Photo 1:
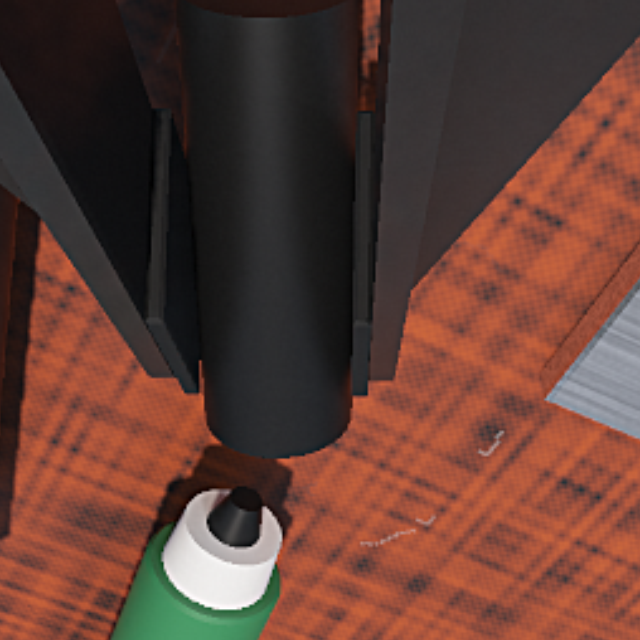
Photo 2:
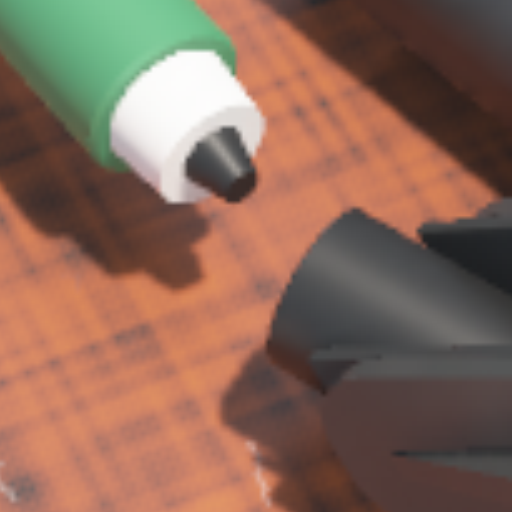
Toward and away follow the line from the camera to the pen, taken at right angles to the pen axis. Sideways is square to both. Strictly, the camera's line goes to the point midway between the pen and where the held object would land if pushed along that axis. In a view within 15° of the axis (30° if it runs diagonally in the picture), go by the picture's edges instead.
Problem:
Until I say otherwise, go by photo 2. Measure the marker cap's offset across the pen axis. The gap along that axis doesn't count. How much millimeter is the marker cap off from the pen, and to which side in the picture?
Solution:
1.2 mm to the left
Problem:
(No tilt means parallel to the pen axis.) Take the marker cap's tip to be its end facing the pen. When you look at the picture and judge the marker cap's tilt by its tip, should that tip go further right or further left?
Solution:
The tip should go further right.
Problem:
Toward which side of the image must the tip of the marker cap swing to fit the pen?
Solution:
Right
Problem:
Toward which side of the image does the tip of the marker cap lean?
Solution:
Left
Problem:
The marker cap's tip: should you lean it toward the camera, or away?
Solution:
away
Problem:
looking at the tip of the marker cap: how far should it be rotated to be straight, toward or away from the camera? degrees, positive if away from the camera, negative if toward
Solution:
+12°
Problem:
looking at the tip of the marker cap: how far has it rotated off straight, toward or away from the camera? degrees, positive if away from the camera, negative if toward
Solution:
-12°
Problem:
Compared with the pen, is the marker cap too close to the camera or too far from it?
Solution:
Too far
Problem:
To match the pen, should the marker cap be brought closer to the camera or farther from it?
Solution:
Closer
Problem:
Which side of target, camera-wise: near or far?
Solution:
Far.
